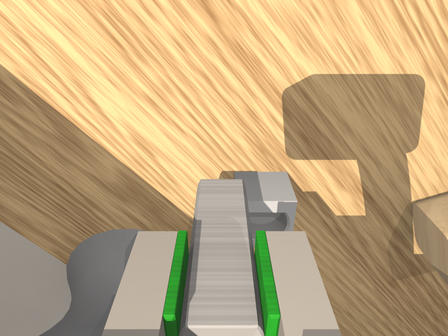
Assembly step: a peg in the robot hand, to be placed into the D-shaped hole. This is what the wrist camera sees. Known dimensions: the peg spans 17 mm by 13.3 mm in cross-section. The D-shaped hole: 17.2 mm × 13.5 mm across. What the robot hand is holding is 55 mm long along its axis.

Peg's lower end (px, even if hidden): x=221, y=190
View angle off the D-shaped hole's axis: 40 degrees
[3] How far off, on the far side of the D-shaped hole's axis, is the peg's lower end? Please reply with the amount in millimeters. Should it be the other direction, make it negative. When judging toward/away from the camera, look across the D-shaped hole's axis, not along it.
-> -18
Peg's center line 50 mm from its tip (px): x=221, y=320
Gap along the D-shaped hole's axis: 2 mm
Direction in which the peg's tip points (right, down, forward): [0.00, -0.49, 0.87]
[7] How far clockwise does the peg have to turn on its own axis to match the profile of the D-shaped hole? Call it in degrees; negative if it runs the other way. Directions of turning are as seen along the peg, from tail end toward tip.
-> 0
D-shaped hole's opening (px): x=264, y=224
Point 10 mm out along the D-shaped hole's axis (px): x=268, y=243
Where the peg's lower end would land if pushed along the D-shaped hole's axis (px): x=221, y=187
